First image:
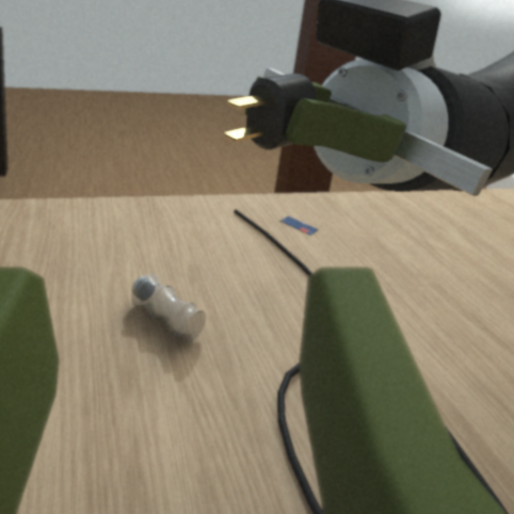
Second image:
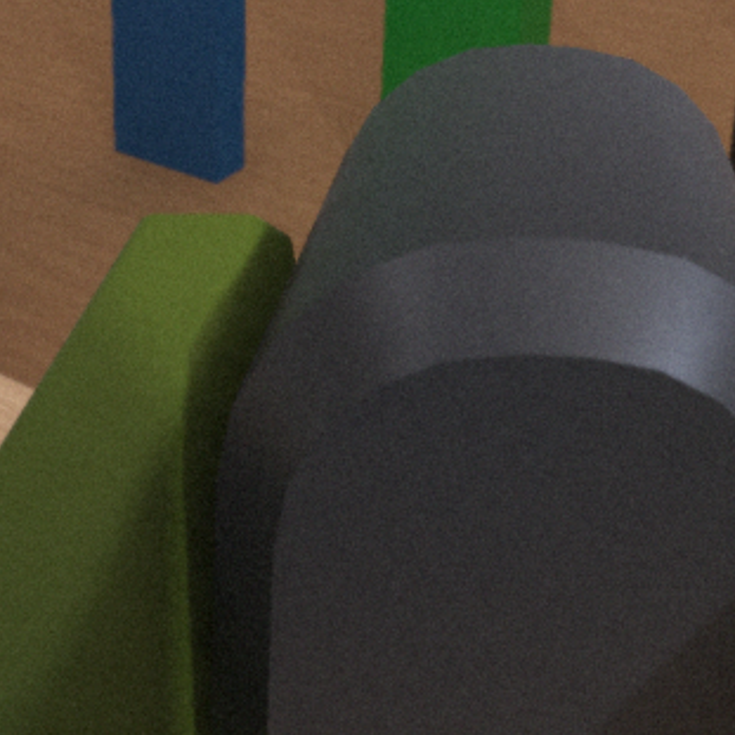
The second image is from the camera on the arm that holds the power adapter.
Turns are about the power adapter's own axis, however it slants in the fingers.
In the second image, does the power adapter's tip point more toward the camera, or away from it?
Away

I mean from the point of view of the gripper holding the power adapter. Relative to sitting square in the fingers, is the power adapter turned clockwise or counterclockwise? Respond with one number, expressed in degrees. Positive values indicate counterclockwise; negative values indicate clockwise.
-5

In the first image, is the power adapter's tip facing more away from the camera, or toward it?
Toward
